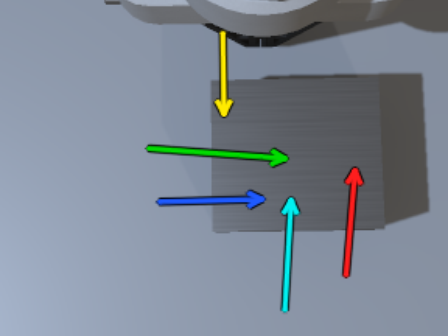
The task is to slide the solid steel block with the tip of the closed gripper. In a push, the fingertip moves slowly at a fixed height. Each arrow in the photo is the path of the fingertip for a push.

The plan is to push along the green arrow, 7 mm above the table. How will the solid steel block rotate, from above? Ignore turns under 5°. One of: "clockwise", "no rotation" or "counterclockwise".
no rotation
